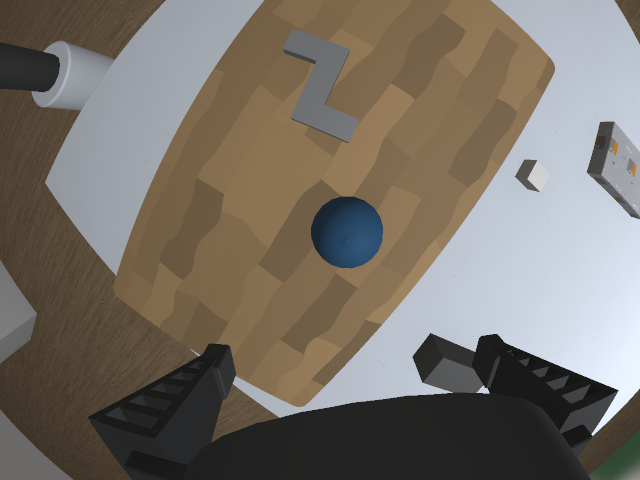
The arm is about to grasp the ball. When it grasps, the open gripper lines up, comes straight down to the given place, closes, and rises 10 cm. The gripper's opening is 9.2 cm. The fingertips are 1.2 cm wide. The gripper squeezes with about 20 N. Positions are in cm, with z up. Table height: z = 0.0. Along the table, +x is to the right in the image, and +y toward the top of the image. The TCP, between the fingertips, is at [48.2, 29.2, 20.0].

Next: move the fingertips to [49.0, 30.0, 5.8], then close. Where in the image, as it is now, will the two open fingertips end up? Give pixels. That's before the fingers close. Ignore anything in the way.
[294, 238] and [409, 236]

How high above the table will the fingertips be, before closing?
5.8 cm

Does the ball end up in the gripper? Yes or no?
No

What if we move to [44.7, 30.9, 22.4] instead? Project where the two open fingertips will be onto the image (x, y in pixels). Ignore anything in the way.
[109, 347] and [410, 362]

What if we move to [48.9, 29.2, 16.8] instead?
[266, 318] and [460, 311]

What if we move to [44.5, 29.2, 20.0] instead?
[151, 349] and [384, 359]

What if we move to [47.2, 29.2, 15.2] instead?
[242, 301] and [420, 298]
